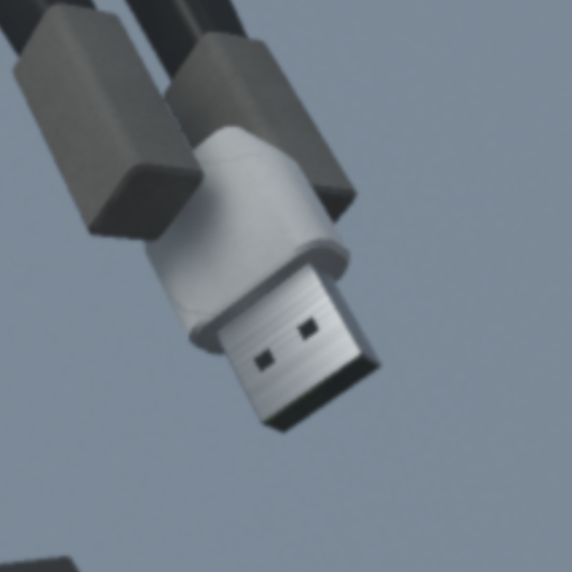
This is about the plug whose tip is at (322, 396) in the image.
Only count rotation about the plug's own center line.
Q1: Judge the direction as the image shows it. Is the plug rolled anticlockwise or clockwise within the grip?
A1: clockwise
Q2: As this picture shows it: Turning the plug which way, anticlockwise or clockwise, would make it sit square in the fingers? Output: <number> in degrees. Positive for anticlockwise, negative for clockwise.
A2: +21
